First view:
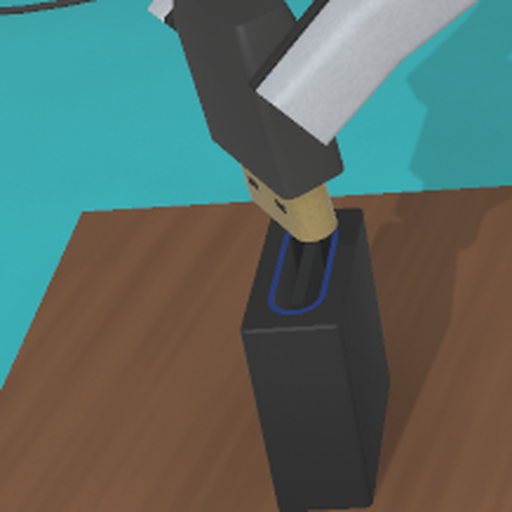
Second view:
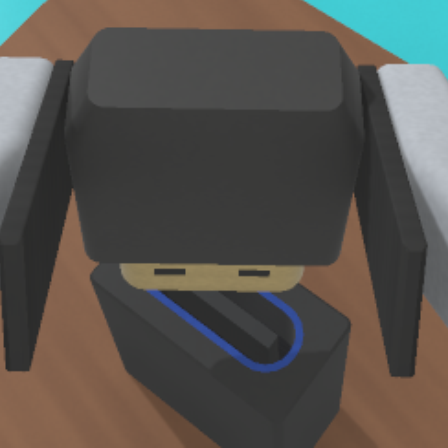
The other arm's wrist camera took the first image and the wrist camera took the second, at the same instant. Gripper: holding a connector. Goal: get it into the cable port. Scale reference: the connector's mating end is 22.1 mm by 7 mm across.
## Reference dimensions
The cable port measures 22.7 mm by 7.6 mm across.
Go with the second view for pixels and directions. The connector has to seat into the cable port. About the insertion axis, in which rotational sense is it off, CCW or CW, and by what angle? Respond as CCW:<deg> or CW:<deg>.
CCW:37.5
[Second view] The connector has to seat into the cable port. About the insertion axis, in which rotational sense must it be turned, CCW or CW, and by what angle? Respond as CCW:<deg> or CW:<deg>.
CW:37.5
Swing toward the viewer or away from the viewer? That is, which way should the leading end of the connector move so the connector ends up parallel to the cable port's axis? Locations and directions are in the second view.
Away
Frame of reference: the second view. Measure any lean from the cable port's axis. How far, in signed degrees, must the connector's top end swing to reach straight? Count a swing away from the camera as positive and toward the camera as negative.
-3.6°
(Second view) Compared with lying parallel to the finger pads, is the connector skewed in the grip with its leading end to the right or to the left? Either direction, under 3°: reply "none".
none
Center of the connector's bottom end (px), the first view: [293, 210]
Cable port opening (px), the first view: [304, 265]
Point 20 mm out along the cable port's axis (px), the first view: [286, 167]
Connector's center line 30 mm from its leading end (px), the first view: [246, 55]
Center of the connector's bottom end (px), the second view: [212, 264]
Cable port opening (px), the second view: [218, 299]
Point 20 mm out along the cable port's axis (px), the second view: [209, 238]
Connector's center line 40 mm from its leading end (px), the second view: [215, 75]
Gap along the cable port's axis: 11.6 mm
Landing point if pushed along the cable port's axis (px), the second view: [216, 297]
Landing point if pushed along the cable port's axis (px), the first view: [303, 266]
